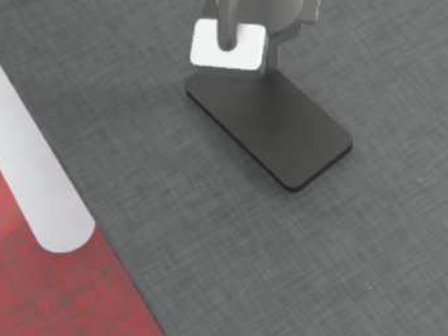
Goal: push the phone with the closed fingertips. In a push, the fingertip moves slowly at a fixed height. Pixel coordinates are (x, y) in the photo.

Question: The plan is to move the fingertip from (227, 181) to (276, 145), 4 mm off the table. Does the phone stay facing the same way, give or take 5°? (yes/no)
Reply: no
